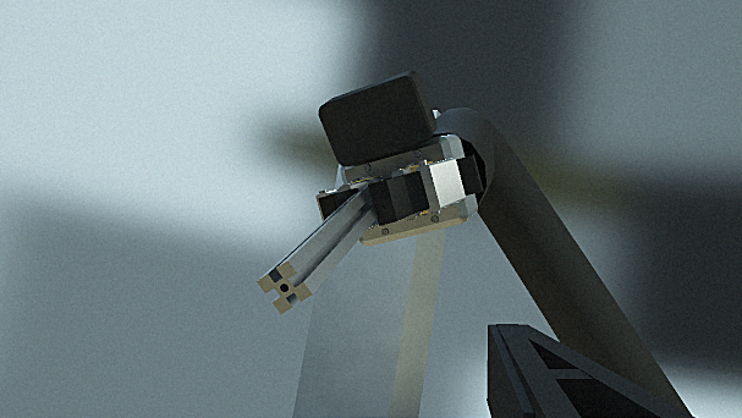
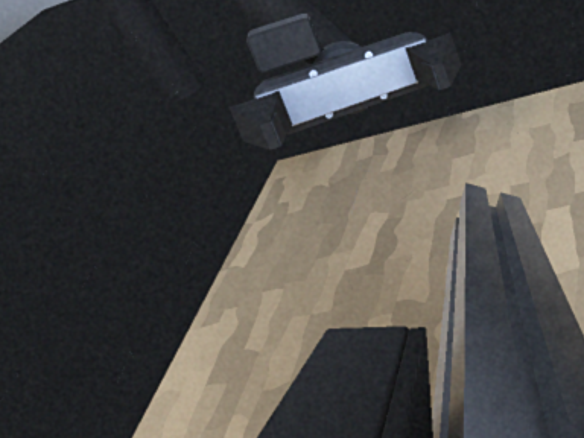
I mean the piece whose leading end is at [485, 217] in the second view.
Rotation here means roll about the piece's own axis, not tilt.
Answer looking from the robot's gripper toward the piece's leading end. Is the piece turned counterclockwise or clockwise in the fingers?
clockwise
